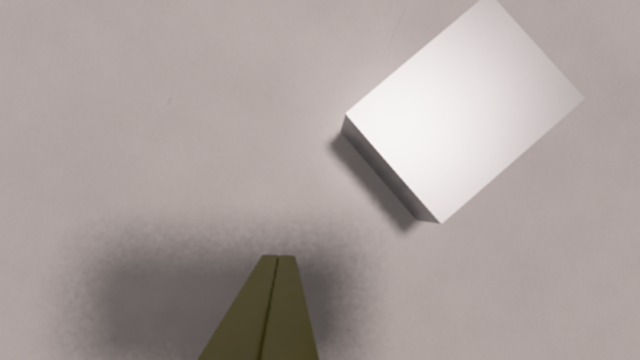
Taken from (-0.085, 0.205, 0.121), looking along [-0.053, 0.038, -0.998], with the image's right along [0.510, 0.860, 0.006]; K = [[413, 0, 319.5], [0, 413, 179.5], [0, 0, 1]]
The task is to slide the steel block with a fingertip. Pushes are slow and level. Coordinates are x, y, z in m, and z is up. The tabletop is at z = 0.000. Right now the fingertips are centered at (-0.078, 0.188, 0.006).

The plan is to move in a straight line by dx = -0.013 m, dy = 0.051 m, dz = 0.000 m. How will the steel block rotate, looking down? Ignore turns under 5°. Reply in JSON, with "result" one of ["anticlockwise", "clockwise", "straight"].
{"result": "clockwise"}
